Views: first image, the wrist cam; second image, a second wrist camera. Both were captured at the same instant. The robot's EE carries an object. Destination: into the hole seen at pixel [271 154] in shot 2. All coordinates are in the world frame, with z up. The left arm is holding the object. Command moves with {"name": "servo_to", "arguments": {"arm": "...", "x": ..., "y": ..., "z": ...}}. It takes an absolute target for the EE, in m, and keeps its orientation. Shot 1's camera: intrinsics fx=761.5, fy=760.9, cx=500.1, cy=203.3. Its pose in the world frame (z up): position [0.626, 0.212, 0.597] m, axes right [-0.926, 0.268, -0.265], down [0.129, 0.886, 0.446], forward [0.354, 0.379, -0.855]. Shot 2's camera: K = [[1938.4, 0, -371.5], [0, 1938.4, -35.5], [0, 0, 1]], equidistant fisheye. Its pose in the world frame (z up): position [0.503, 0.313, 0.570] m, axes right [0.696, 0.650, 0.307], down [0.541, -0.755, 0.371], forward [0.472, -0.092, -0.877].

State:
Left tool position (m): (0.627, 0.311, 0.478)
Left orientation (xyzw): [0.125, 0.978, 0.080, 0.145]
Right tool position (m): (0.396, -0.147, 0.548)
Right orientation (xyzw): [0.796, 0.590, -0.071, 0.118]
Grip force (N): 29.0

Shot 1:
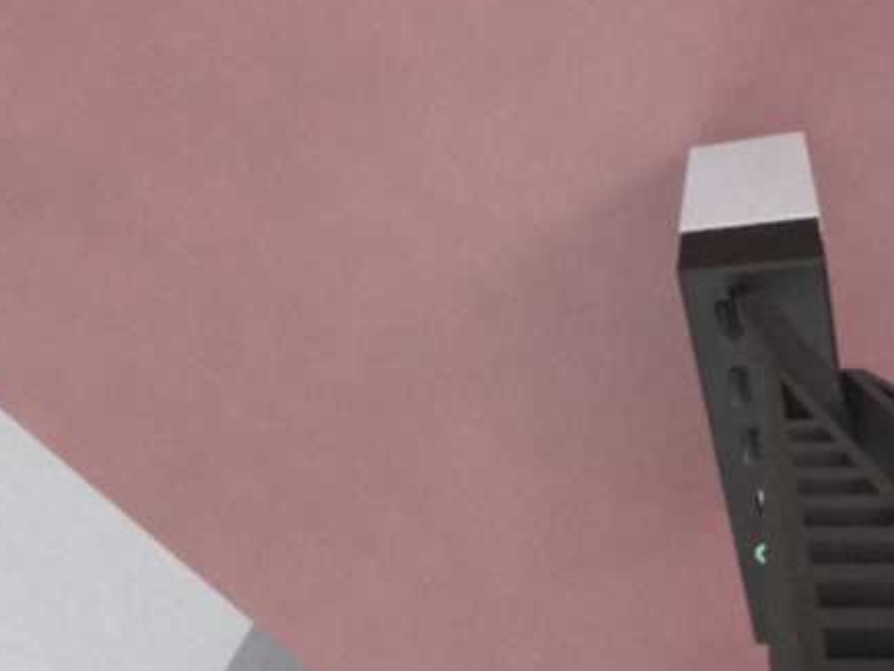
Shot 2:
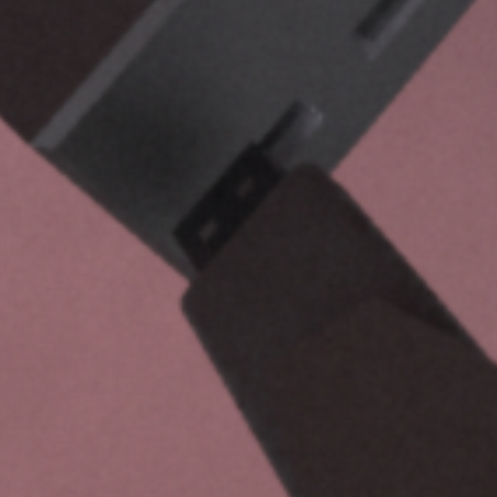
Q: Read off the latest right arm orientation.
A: [0.796, 0.590, -0.071, 0.118]
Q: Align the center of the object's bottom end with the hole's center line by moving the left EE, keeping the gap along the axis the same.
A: {"name": "servo_to", "arguments": {"arm": "left", "x": 0.631, "y": 0.317, "z": 0.478}}
